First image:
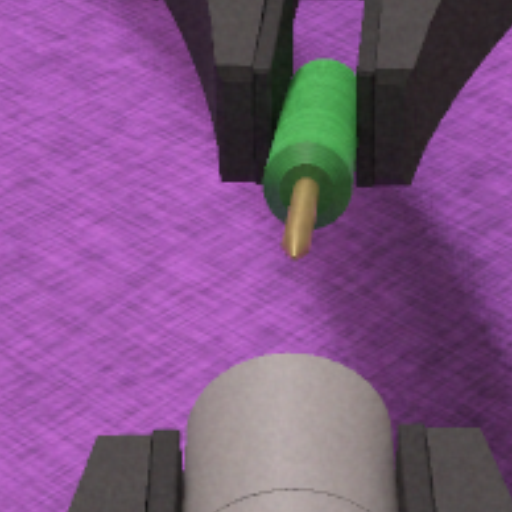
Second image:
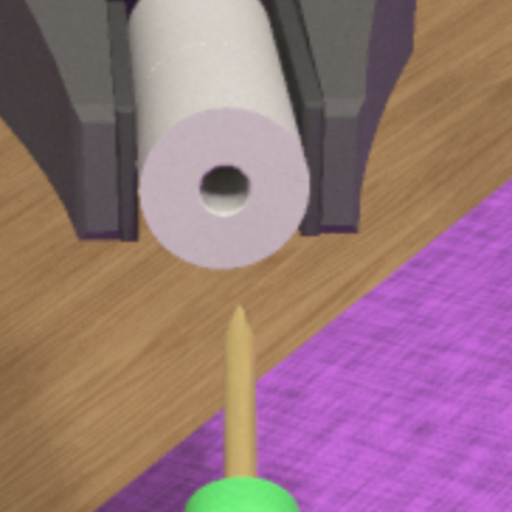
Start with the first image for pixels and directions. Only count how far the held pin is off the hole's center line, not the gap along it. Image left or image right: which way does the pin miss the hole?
Image right
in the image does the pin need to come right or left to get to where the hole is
left
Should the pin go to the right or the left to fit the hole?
It should go to the left.
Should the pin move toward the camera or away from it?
away
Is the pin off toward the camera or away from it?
toward
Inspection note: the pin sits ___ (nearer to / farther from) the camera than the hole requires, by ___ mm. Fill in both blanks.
Nearer to, 1.0 mm
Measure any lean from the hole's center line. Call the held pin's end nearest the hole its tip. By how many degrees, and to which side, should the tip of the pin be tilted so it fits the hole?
4° to the right
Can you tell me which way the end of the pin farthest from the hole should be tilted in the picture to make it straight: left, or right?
Left
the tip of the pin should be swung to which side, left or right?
right
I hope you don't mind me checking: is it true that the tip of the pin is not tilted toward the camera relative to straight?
No
